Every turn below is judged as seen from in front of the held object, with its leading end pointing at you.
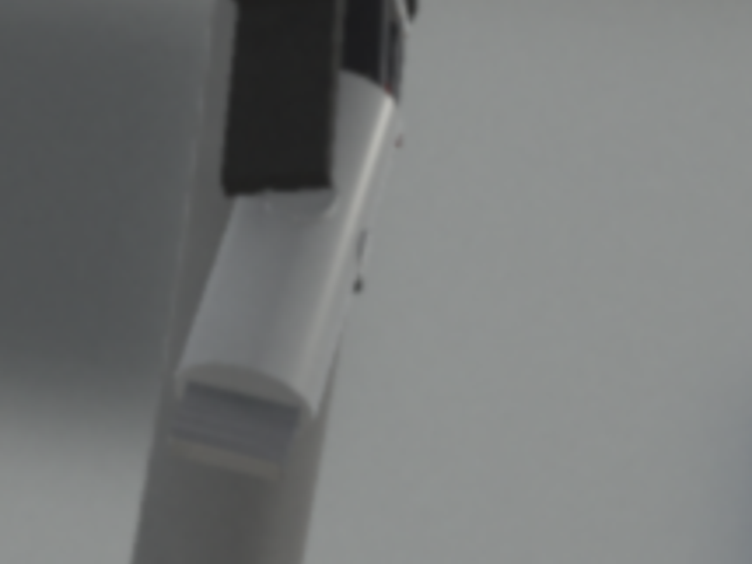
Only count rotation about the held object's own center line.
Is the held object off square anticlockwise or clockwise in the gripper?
clockwise
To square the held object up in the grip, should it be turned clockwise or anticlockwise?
anticlockwise
